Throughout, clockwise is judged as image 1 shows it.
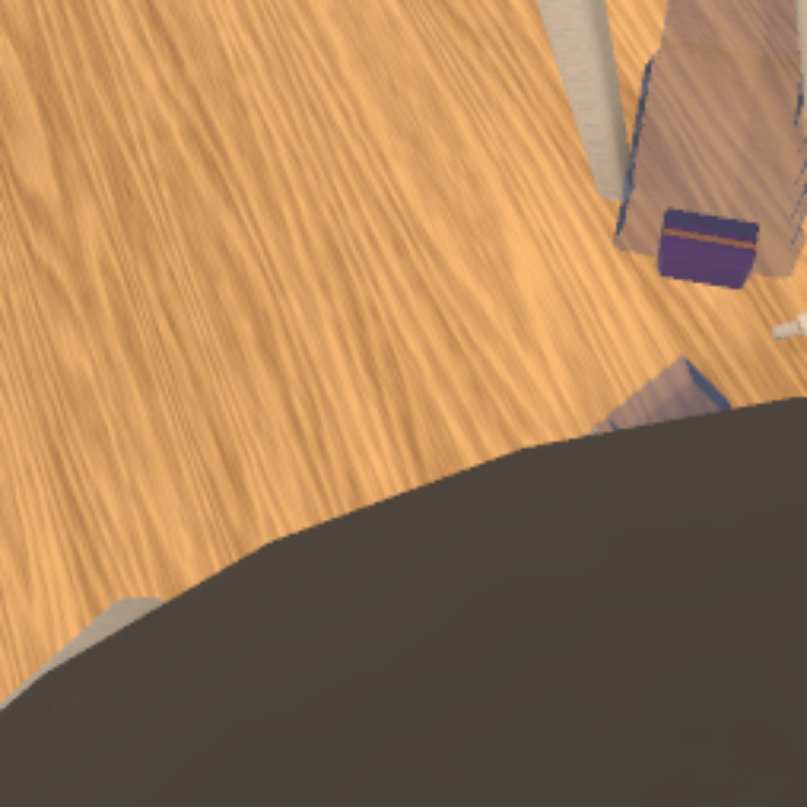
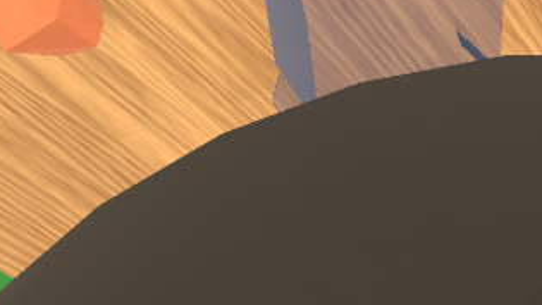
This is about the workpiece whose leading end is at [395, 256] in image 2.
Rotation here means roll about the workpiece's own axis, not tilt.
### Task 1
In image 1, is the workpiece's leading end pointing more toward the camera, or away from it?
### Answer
Toward
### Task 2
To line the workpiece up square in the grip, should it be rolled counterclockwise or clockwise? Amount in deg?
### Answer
19 deg counterclockwise
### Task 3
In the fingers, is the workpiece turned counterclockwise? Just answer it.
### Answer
No
